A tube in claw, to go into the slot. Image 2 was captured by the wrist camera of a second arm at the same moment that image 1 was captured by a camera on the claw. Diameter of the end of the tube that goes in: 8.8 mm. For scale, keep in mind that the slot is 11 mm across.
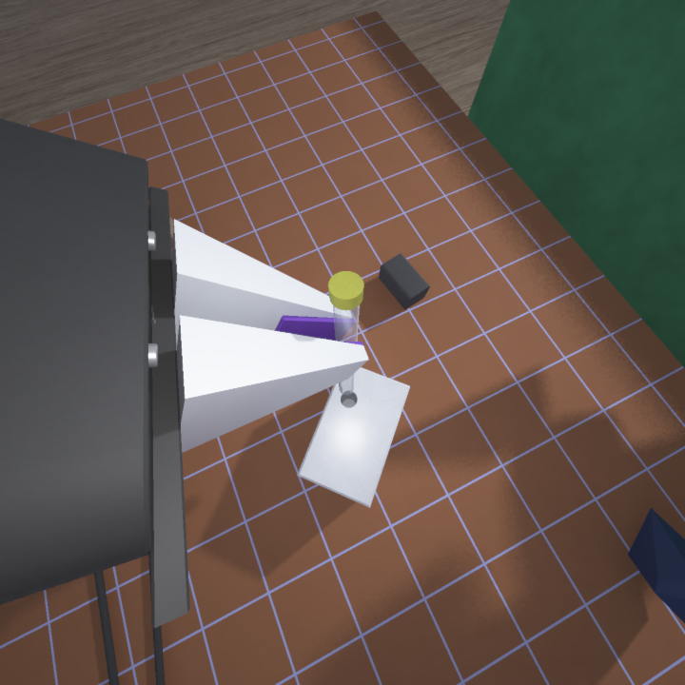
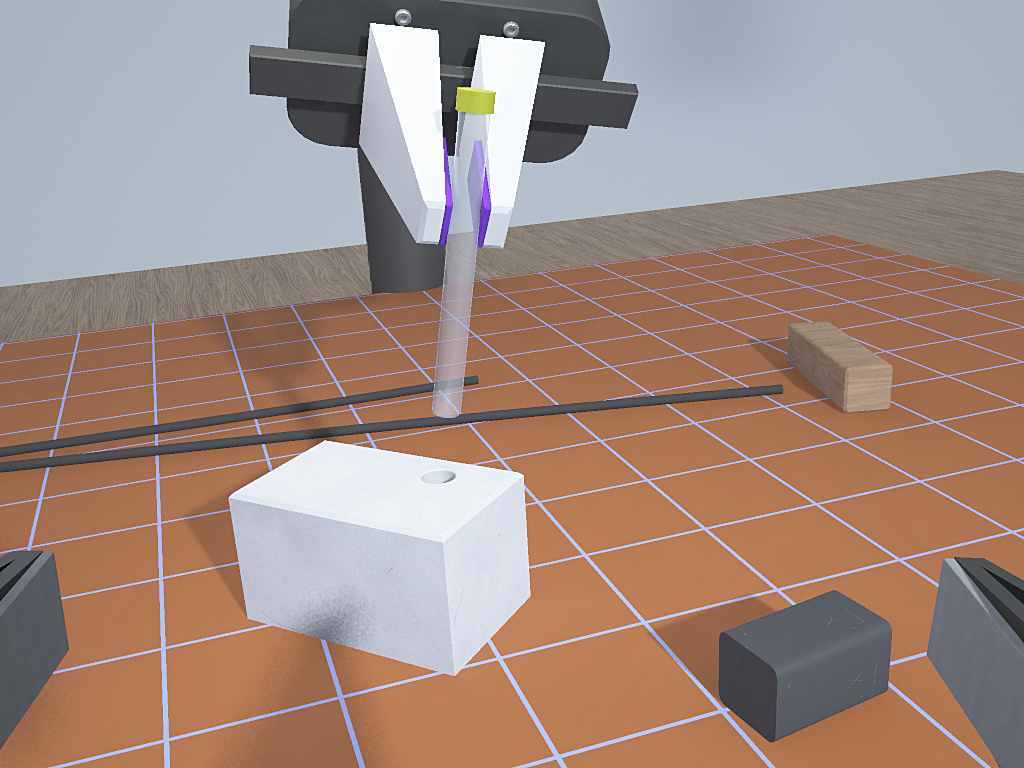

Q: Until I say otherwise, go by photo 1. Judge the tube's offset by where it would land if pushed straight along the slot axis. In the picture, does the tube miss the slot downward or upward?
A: It misses upward in the picture.
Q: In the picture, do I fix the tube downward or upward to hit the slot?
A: Fix it downward in the picture.
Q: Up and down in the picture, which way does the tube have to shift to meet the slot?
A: Down
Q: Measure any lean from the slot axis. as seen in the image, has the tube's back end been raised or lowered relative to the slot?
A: it's been raised.
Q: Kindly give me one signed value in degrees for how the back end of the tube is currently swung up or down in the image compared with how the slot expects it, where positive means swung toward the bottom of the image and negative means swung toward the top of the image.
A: -10°
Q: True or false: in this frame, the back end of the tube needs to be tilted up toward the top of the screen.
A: False
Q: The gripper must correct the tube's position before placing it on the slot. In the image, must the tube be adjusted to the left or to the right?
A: To the right
